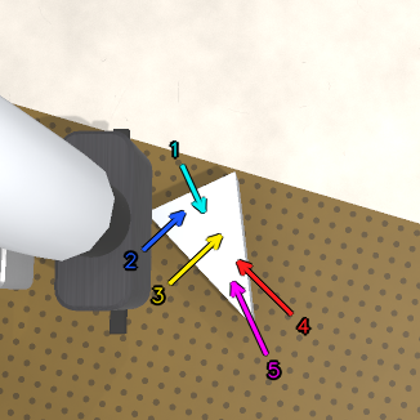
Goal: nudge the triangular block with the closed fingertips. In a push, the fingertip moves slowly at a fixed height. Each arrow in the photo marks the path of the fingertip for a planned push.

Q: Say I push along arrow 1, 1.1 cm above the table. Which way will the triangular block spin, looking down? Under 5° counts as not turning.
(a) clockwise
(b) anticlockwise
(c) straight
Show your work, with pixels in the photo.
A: The push goes from [182, 166] to [203, 210].
In the photo, it goes mostly down.
The center of mass is at [214, 239].
The push's line passes through the center of mass.
Pushing down, through the center of mass, slides it with almost no turn.
Answer: c
